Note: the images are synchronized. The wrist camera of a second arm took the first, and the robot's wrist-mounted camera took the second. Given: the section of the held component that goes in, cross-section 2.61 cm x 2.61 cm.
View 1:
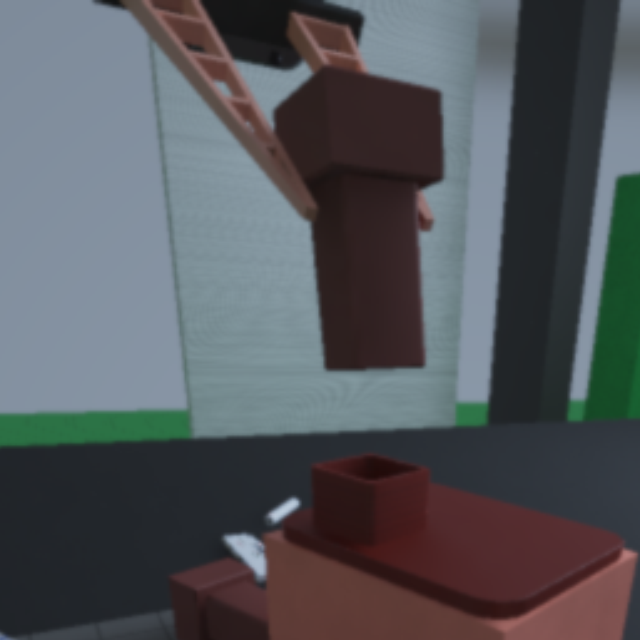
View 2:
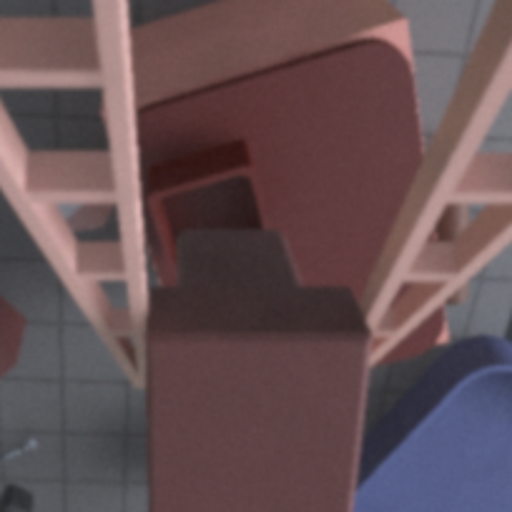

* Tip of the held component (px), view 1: (374, 369)
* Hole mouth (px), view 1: (371, 467)
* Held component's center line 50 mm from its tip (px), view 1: (362, 196)
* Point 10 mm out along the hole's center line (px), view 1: (371, 438)
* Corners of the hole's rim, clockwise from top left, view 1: (315, 465), (370, 454), (425, 468), (371, 481)
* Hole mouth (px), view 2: (213, 230)
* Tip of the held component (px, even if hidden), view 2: (229, 280)
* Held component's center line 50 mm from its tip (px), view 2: (244, 370)
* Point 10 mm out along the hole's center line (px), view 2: (216, 246)
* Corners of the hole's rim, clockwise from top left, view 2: (153, 199), (249, 171), (271, 259), (181, 284)
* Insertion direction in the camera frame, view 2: [-0.03, -0.58, 0.82]
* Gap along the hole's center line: 32 mm
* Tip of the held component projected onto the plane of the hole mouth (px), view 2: (221, 226)
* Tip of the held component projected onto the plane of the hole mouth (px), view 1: (374, 465)
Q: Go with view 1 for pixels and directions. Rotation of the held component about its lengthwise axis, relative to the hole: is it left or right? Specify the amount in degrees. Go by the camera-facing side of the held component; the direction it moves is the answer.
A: Left, 17 deg
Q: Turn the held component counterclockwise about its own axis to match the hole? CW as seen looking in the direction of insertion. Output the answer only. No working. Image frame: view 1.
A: Yes
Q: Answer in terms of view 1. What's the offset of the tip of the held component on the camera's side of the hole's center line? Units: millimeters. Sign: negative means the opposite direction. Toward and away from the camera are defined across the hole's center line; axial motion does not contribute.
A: -2
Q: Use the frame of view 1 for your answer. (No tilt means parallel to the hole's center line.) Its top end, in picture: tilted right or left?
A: left
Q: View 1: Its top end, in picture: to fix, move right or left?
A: right
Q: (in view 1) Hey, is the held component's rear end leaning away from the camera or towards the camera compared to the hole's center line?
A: Away
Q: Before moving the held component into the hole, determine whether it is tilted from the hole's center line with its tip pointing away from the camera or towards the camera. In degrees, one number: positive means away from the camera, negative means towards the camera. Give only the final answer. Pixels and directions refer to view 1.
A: -6
